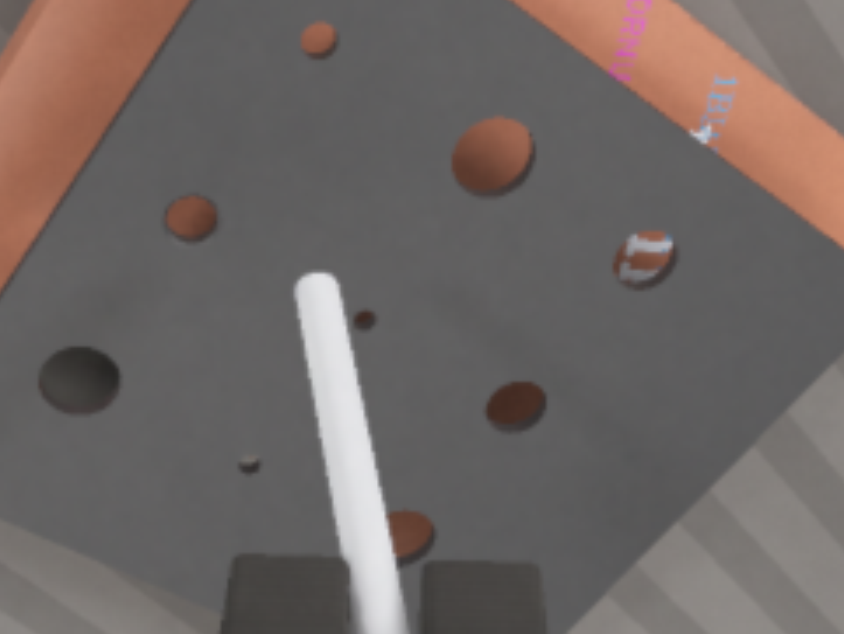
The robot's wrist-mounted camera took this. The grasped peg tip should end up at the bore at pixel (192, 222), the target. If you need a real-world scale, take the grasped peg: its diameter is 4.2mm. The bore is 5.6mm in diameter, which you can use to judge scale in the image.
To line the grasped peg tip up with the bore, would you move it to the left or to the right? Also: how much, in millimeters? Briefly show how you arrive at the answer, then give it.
Tip at (316, 286), bore at (192, 222)
Gap along the axis ≈ 19.2 mm
Pushed straight in, it lands at (290, 201)
Its miss has a component of 100.8 px to the right
Scale that way ≈ 9.15 px/mm
Offset = 100.8 / 9.15 = 11.0 mm
Answer: left, 11.0 mm

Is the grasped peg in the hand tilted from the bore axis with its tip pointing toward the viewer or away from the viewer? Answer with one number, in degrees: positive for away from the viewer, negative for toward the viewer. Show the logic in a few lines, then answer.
If it were straight, the grasped peg would be seen about 30° from end-on
It's seen about 42° from end-on
Its tail end leans 42 - 30 = 12° away from the viewer, so its tip points toward the viewer
Answer: -12

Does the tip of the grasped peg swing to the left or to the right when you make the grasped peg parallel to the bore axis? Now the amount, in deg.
left, 3°
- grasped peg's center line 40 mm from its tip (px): (379, 613)
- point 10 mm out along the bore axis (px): (199, 265)
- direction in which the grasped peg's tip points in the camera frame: [-0.14, -0.75, 0.65]
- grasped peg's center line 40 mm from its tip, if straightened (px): (390, 538)
